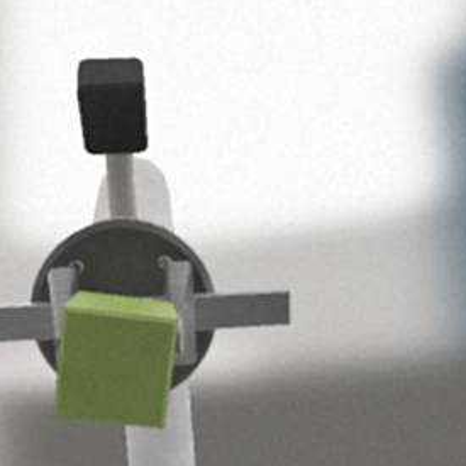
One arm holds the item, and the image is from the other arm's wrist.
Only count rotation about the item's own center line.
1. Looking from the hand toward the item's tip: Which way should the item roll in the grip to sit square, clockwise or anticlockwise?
Clockwise

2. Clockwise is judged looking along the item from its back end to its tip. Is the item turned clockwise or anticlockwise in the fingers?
Anticlockwise
